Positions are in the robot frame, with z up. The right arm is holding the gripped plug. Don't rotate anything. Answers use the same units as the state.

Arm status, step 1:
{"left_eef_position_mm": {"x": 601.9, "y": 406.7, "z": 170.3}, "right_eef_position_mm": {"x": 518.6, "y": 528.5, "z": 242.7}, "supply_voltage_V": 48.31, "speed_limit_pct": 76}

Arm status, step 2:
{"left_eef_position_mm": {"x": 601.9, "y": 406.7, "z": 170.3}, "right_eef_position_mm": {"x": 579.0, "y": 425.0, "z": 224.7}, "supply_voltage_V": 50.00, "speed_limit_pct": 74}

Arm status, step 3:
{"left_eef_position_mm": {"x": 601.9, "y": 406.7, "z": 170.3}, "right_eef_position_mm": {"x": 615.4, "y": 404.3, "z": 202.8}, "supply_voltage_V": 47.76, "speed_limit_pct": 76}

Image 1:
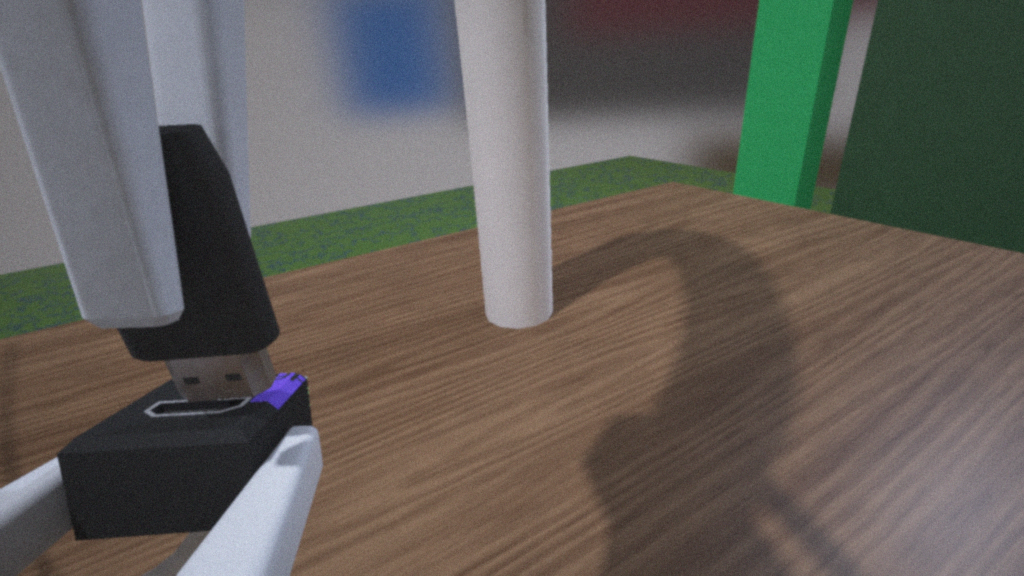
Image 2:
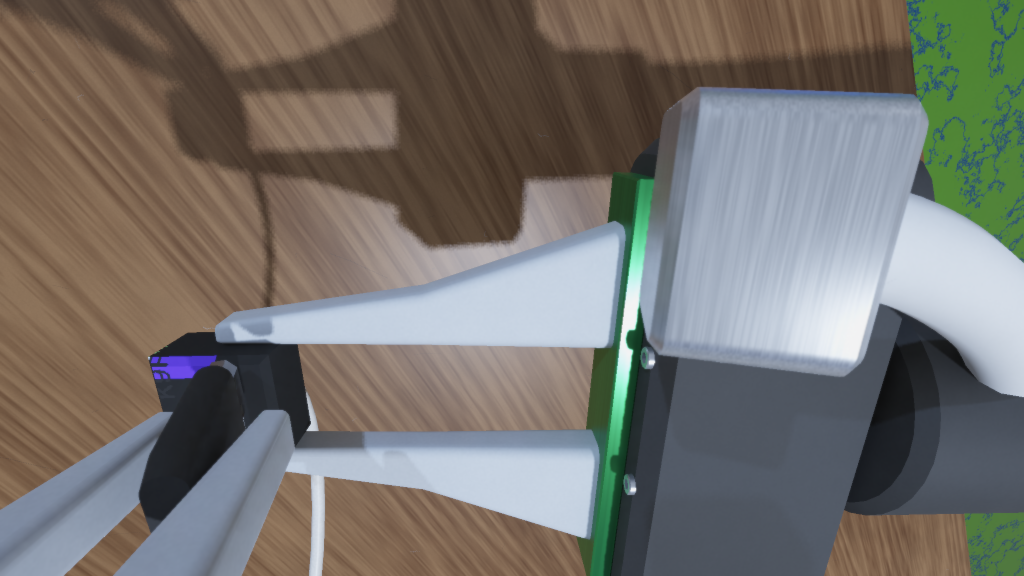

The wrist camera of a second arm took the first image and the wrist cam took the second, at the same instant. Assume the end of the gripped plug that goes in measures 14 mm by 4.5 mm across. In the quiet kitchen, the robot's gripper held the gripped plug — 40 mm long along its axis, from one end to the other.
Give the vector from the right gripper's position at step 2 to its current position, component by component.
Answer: {"x": 36.4, "y": -20.7, "z": -21.9}
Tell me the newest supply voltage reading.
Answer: 47.76 V
